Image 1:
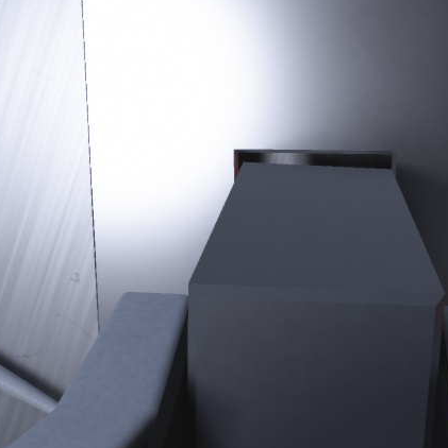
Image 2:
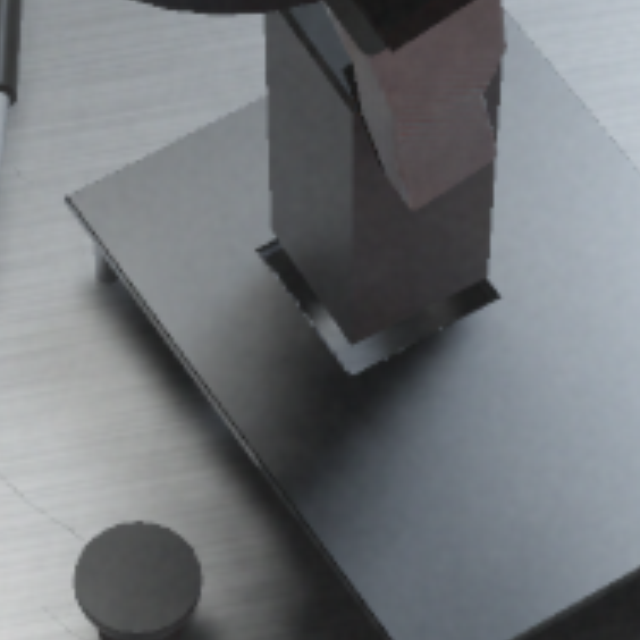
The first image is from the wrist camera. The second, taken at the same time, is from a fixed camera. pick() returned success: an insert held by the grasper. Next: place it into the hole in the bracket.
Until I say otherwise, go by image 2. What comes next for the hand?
Twist the insert 2 degrees anticlockwise, as seen from its rear end. Then push it straight in.
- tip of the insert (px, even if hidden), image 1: (314, 235)
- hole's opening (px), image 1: (314, 229)
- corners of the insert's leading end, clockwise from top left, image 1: (249, 167), (384, 173), (376, 300), (246, 295)
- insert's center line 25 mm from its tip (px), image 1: (314, 273)
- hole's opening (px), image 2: (377, 273)
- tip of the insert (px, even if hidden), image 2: (379, 256)
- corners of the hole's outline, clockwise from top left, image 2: (260, 250), (402, 177), (496, 296), (352, 372)
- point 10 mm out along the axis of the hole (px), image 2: (379, 243)
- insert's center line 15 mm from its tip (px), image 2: (379, 211)
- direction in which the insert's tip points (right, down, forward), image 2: [0.02, 0.45, 0.89]
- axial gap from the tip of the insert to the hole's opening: 6 mm
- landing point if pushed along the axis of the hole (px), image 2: (377, 273)
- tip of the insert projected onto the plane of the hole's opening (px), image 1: (314, 229)
